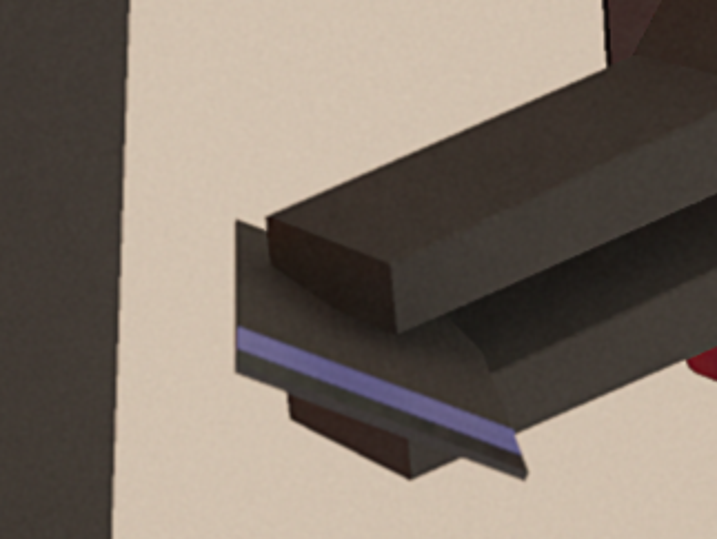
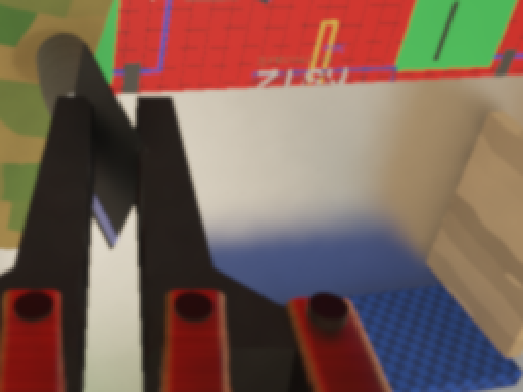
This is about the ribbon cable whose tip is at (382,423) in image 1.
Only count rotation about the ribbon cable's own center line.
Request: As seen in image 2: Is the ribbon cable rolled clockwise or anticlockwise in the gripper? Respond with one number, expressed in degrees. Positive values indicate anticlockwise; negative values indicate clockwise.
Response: 28
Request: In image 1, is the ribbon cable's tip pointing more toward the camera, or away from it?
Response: toward
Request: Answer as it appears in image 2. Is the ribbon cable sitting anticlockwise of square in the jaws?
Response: yes
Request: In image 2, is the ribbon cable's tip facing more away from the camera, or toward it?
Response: away
